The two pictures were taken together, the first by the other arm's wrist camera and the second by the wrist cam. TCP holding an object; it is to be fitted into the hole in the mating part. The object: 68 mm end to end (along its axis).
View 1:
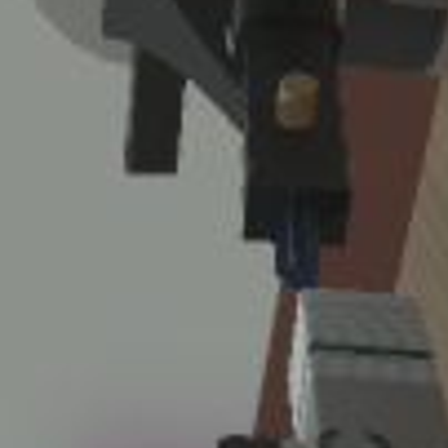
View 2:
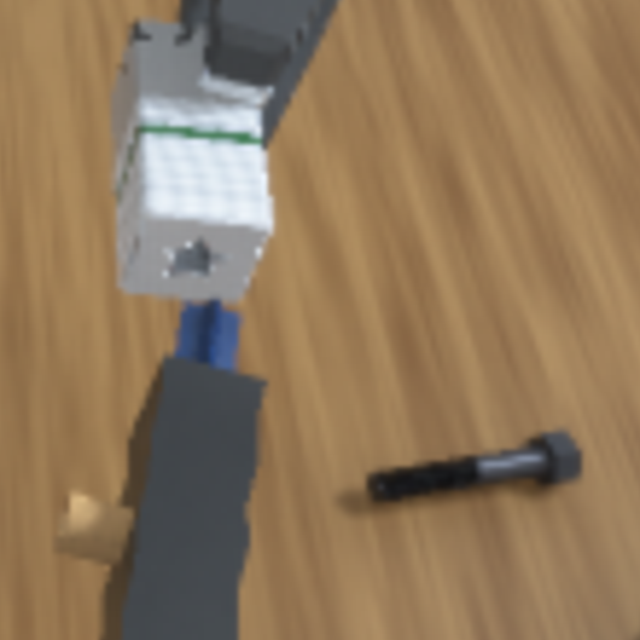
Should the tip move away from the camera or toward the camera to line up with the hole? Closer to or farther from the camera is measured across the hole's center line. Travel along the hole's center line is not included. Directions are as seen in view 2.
away

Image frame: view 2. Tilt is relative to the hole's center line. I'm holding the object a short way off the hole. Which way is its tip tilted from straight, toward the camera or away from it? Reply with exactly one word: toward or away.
away

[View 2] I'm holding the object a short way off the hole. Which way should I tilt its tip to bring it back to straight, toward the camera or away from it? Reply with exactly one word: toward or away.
toward

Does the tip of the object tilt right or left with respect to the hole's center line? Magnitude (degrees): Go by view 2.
9.6 degrees right

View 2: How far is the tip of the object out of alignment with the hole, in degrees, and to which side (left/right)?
9.6 degrees, right
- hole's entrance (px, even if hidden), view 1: (352, 338)
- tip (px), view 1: (299, 277)
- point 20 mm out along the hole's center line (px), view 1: (334, 230)
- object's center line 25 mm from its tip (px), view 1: (291, 130)
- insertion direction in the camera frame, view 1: [-0.04, 0.40, -0.92]
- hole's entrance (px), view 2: (194, 260)
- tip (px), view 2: (209, 313)
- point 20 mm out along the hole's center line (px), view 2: (210, 458)
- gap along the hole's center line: 9.2 mm
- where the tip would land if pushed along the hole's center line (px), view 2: (202, 226)
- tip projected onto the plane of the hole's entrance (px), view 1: (305, 330)

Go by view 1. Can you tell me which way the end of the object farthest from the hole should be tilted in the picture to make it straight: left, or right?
Left

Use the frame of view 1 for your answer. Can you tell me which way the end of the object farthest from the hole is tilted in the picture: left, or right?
Right
